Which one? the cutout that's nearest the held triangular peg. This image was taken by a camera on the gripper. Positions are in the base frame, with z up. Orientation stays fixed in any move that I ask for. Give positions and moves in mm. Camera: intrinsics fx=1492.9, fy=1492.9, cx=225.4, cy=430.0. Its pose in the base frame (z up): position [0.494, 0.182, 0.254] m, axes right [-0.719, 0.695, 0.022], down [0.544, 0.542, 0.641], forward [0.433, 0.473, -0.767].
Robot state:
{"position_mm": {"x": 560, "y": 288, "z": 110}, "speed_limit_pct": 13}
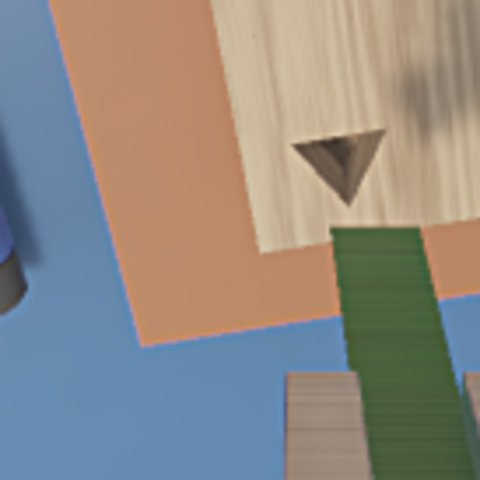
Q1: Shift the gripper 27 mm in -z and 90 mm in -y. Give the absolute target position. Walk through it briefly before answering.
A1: Now at {"x": 560, "y": 288, "z": 110}
Move by {"x": 0, "y": -90, "z": -27}
x: 560 + 0 = 560
y: 288 - 90 = 198
z: 110 - 27 = 83
=> {"x": 560, "y": 198, "z": 83}

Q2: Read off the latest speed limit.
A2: 13%
